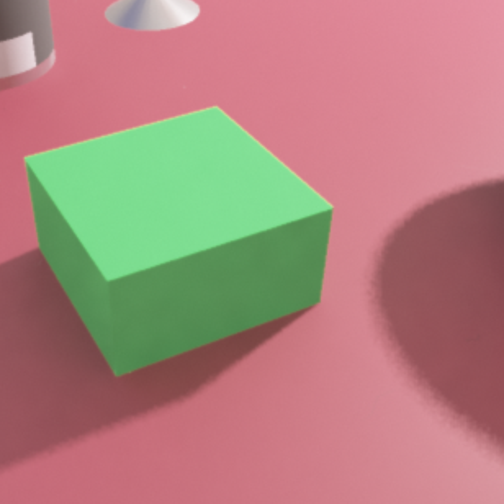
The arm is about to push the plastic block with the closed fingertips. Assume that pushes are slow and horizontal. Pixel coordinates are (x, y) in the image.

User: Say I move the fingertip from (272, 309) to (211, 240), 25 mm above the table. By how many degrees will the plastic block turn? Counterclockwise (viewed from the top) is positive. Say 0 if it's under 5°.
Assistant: 0
